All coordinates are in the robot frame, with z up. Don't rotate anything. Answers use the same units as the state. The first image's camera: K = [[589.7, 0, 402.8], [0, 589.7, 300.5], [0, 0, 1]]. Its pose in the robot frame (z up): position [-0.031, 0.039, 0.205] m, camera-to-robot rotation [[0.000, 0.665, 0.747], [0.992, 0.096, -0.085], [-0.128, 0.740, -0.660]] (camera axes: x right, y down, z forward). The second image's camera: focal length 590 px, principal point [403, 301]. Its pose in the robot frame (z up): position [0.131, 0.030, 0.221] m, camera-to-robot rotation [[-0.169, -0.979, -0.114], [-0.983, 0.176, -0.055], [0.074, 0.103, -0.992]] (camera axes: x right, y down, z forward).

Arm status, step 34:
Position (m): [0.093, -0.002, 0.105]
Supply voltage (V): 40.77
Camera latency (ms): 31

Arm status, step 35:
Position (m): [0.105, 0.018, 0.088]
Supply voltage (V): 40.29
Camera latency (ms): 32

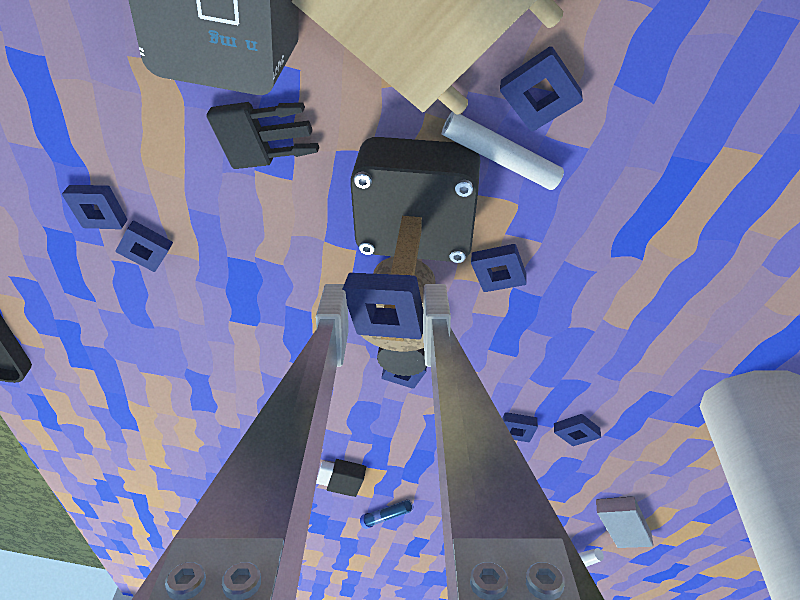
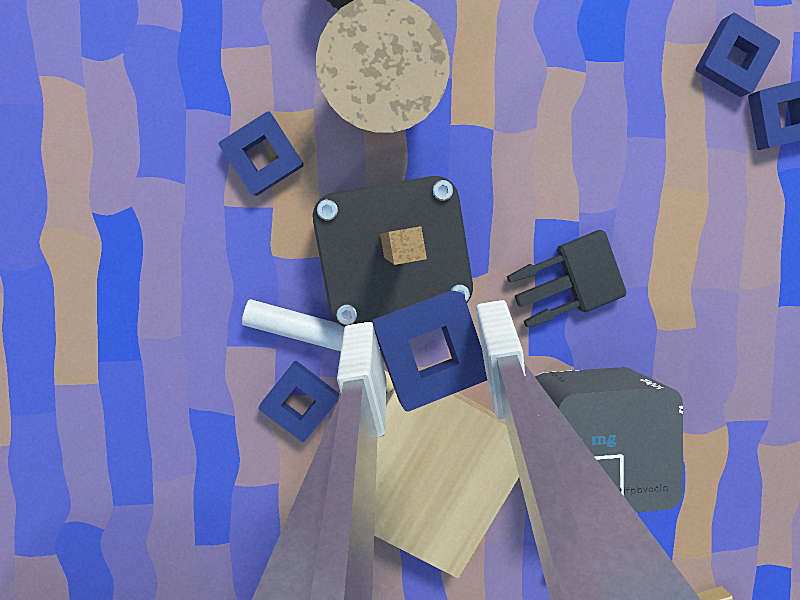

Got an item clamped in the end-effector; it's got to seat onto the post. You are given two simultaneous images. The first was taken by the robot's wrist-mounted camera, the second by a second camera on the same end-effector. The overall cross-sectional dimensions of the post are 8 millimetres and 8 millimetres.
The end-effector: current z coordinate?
0.088 m

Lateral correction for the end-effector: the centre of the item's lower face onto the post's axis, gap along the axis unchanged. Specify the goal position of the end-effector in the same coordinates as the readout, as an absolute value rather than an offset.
[0.129, 0.018, 0.088]

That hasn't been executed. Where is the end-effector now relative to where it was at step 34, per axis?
[0.012, 0.020, -0.017]

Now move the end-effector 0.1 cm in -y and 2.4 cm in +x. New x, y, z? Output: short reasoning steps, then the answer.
Now at [0.105, 0.018, 0.088]
Move by [0.024, -0.001, 0.000]
x: 0.105 + 0.024 = 0.129
y: 0.018 - 0.001 = 0.017
z: 0.088 + 0.000 = 0.088
So: [0.129, 0.017, 0.088]
